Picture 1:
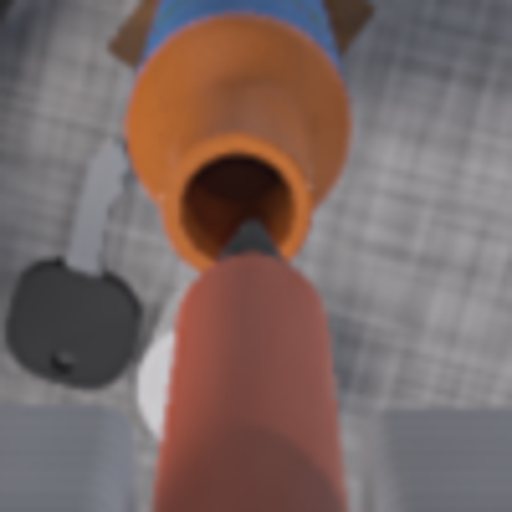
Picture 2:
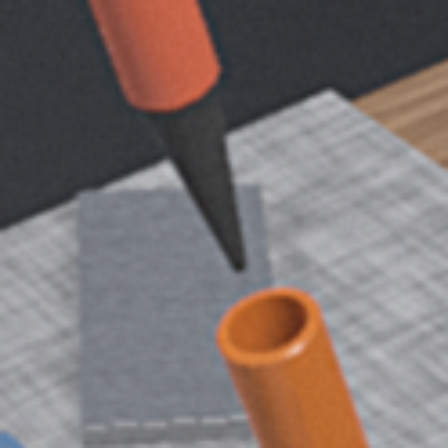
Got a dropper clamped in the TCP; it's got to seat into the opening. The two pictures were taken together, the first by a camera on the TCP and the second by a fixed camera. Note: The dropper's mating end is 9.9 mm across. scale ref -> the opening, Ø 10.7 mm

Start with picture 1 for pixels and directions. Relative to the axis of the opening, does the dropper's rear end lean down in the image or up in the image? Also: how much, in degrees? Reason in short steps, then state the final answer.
Tip at (252, 233)
50 mm back along its center line: (251, 420)
If it were straight, that would be at (254, 408)
The difference has a component of 12.2 px down in the image
At about 15.18 px/mm, that's 12.2 / 15.18 = 0.8 mm
Its rear end leans asin(0.8 / 50) = 1° that way, so its tip points up in the image
Final answer: down, 1 degree
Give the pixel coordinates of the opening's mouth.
(237, 209)
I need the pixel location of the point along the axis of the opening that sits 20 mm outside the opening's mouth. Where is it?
(236, 261)
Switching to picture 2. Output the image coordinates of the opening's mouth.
(267, 323)
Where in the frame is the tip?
(240, 267)
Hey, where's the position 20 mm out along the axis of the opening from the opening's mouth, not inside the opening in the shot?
(221, 204)
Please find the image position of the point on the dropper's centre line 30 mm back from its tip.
(169, 72)
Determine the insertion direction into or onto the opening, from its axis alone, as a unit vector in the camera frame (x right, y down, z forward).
[0.24, 0.68, 0.69]
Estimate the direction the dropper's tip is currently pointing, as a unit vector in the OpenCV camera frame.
[0.23, 0.69, 0.69]
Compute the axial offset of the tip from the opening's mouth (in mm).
9.0 mm
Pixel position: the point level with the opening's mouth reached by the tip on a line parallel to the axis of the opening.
(260, 320)
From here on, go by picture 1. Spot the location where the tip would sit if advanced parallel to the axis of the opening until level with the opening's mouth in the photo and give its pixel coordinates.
(252, 211)
